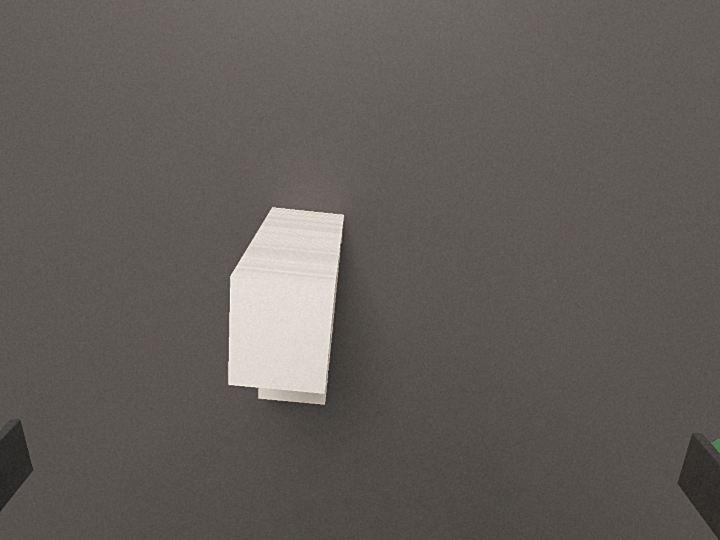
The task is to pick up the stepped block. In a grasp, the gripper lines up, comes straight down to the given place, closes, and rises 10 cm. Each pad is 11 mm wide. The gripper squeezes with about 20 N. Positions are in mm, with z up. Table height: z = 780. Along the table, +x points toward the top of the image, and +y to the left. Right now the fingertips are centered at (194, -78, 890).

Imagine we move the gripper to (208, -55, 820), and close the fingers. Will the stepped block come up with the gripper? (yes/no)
yes

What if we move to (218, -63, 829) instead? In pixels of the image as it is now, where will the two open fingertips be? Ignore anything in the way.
(87, 208) and (513, 217)

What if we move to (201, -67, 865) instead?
(40, 335) and (571, 345)

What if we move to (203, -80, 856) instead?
(121, 310) and (618, 320)

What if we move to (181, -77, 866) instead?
(103, 419) and (606, 429)

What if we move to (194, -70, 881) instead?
(16, 416) and (614, 428)

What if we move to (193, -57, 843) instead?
(54, 321) and (494, 330)
